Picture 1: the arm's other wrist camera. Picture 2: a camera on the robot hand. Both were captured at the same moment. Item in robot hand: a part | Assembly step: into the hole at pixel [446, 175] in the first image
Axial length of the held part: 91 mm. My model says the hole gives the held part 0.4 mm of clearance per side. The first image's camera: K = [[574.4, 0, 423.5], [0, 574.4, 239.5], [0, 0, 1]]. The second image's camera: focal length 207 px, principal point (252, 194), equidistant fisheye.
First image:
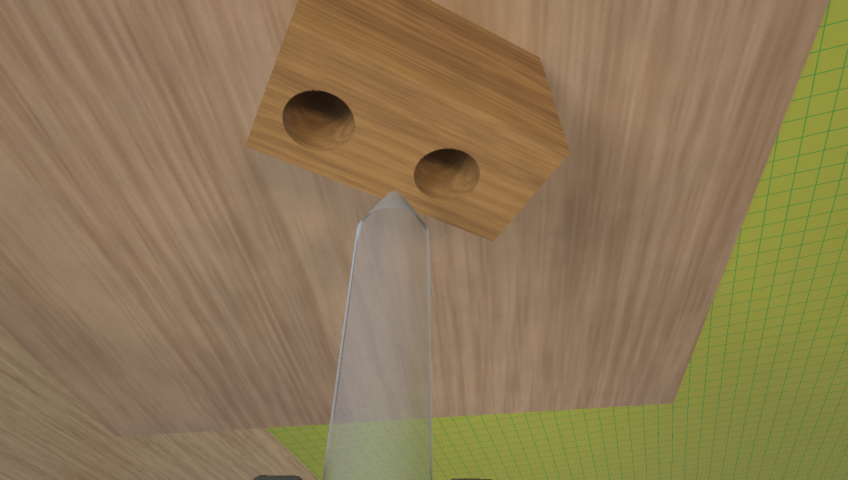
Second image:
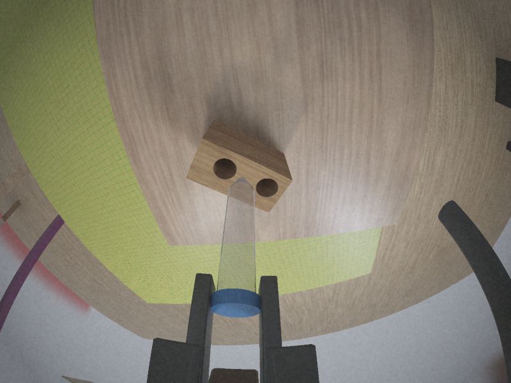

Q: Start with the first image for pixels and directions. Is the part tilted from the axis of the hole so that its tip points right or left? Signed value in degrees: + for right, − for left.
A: 0
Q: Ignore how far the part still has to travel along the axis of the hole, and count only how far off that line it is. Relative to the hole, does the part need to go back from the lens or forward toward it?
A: Back from the lens, 1.9 mm.
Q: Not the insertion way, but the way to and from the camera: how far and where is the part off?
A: 1.9 mm too close to the camera
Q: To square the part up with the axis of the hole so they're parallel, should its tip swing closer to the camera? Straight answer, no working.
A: Yes
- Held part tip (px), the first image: (394, 197)
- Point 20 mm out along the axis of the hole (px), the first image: (449, 227)
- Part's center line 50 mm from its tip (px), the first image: (385, 357)
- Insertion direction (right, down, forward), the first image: [-0.01, -0.70, 0.71]
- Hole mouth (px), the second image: (224, 169)
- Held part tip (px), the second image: (242, 178)
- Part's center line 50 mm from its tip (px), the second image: (239, 235)
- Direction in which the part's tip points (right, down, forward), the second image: [0.00, -0.64, 0.77]
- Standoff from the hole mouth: 11.2 mm
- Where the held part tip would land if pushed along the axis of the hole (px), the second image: (242, 171)
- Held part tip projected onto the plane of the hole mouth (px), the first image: (396, 170)
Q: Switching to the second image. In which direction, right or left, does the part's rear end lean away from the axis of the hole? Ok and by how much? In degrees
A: Right, 1°
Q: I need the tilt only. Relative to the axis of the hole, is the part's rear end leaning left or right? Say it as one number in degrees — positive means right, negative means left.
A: 1
